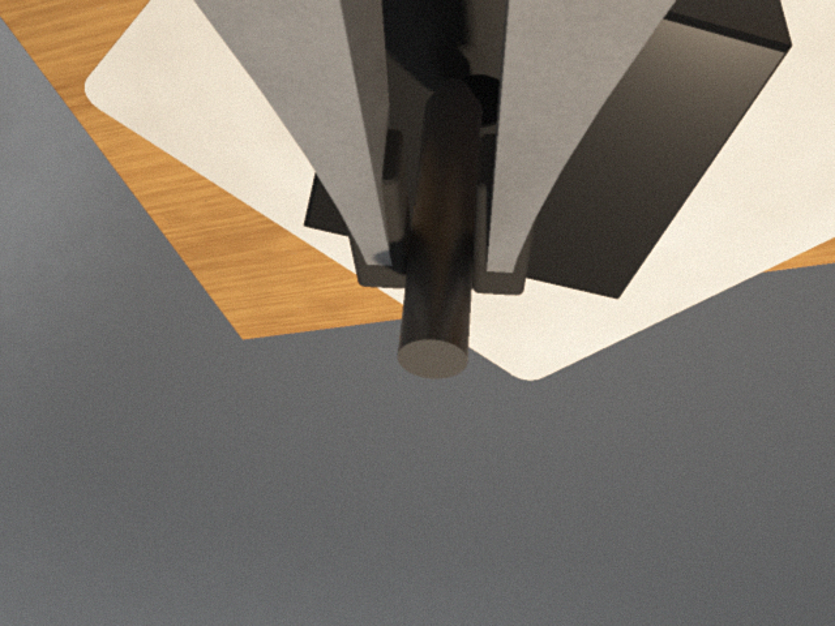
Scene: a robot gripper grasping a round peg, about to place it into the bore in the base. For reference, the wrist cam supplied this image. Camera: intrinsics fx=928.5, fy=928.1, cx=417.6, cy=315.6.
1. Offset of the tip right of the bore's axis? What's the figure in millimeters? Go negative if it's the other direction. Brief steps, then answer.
Tip at [455, 88], bore at [478, 101]
Gap along the axis ≈ 1.7 mm
Pushed straight in, it lands at [455, 82]
Its miss has a component of 24.5 px left
Scale that way ≈ 4.99 px/mm
Offset = 24.5 / 4.99 = 4.9 mm
So: -4.9
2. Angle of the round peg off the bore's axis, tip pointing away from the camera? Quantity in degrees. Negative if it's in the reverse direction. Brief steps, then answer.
If it were straight, the round peg would be seen about 38° from end-on
It's seen about 40° from end-on
Its back end leans 40 - 38 = 2° farther from the camera, so its tip points closer to the camera
So: -2
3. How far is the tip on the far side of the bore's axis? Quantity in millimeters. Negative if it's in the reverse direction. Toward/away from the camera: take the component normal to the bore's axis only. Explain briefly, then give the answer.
Tip at [455, 88], bore at [478, 101]
Gap along the axis ≈ 1.7 mm
Pushed straight in, it lands at [455, 82]
Its miss has a component of 17.3 px closer to the camera
Scale that way ≈ 4.03 px/mm
Offset = 17.3 / 4.03 = 4.3 mm
So: -4.3
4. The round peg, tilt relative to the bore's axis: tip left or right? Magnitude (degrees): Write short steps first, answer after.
Tip at [455, 88]
50 mm back along its center line: [438, 287]
If it were straight, that would be at [436, 280]
The difference has a component of 2.6 px right
At about 6.05 px/mm, that's 2.6 / 6.05 = 0.4 mm
Its back end leans asin(0.4 / 50) = 0° that way
So: 0°
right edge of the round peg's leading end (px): [467, 89]
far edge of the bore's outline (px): [476, 126]
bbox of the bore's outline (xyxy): [447, 75, 510, 126]
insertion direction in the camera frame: [0.09, -0.78, 0.61]
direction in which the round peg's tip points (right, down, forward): [0.08, -0.81, 0.58]
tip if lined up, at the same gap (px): [478, 107]
